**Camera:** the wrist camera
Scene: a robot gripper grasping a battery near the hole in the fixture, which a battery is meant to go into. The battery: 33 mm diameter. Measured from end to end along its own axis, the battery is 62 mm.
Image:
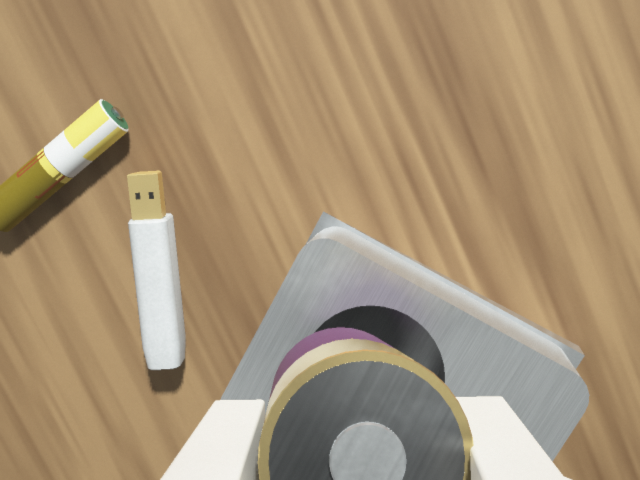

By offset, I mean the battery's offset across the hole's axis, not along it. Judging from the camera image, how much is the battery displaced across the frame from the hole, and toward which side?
6 mm toward the left

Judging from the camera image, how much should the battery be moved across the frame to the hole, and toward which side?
6 mm toward the right

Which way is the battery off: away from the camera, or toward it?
away

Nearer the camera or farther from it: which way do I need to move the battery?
Nearer the camera.

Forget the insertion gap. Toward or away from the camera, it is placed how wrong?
Too far away from the camera

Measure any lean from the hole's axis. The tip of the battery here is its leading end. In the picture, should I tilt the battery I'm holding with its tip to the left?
No

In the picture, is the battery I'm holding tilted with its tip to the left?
Yes

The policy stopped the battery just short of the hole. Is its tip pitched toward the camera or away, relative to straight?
Its tip is pitched away from the camera.

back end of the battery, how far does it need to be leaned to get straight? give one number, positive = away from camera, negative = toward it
+14°

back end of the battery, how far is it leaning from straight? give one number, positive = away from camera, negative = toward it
-14°
